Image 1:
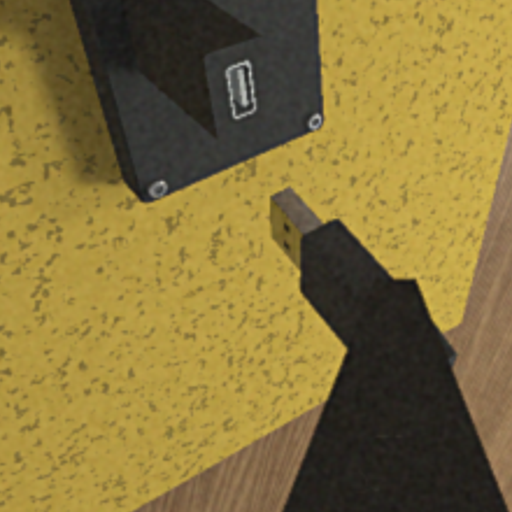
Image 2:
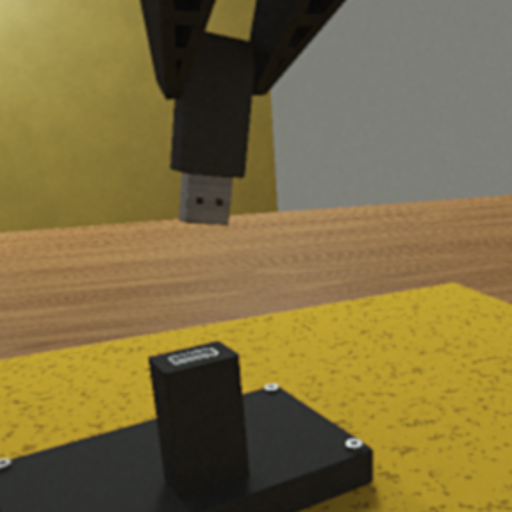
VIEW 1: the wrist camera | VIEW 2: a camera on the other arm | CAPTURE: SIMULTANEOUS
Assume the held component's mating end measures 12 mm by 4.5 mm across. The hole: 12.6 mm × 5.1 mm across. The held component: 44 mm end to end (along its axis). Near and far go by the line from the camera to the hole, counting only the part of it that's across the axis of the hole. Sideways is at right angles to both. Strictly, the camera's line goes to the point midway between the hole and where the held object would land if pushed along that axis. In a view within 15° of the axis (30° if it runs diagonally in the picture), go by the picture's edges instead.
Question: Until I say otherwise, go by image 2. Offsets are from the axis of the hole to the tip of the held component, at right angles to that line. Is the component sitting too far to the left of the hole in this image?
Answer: No
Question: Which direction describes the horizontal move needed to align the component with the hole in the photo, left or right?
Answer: Left
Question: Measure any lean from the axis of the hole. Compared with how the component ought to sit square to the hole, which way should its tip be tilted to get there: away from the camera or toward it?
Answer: Away from the camera
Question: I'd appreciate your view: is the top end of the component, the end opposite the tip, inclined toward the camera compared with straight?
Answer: No
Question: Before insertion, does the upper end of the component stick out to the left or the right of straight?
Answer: right
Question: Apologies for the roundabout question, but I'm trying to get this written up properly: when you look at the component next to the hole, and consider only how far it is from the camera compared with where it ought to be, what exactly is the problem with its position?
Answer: It's too close to the camera
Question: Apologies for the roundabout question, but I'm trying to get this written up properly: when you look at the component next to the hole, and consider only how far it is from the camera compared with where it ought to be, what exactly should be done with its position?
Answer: Move it farther from the camera
